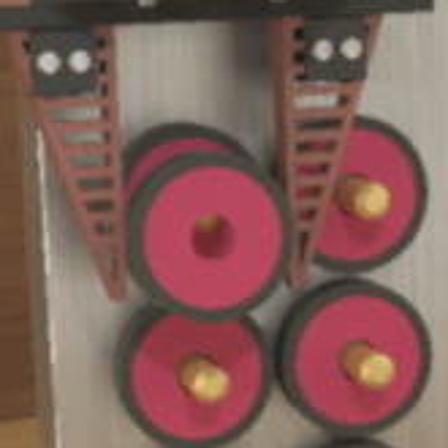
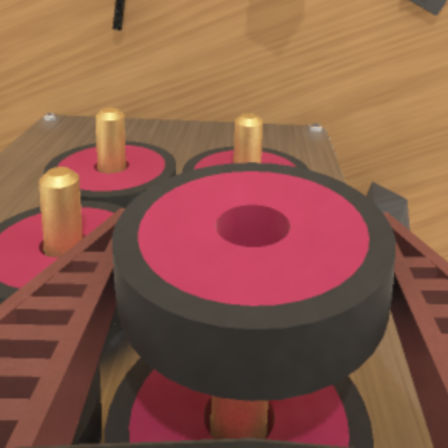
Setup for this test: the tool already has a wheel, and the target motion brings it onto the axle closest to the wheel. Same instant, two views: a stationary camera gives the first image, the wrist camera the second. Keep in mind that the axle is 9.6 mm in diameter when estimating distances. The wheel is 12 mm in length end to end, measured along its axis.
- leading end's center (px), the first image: (202, 234)
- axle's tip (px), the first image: (205, 213)
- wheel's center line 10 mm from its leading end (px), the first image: (211, 237)
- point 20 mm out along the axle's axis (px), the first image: (221, 221)
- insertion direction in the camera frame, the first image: [-0.26, -0.18, 0.95]
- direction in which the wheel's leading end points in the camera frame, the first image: [-0.29, -0.15, 0.95]
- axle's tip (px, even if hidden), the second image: (243, 314)
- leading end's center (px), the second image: (252, 286)
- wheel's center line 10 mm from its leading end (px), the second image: (252, 236)
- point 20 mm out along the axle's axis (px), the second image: (247, 202)
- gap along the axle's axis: 1 mm
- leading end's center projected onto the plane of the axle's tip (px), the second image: (252, 292)
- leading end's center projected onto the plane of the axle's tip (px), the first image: (201, 234)

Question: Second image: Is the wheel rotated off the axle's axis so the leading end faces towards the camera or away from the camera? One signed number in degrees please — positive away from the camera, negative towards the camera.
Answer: 1.8

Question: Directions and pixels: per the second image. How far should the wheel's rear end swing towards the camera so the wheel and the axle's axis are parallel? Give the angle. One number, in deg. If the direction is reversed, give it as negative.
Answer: -1.8

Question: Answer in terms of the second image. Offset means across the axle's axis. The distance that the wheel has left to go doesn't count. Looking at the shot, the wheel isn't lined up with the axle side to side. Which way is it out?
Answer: Right

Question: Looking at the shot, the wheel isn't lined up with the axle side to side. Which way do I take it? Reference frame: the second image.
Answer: Left

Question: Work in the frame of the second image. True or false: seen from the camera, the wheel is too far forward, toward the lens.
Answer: False

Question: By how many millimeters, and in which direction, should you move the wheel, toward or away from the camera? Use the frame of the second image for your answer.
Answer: 5 mm toward the camera

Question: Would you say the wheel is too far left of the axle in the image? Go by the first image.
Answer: Yes

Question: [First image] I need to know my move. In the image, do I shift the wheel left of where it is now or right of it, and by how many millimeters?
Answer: Right of it, 1 mm

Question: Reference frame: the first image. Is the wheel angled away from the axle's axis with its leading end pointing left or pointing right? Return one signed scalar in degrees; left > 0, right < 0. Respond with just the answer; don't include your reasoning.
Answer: 1.9

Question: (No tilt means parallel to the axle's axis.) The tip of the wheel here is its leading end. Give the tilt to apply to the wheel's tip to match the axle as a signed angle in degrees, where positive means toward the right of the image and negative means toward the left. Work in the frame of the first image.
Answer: +1.9°
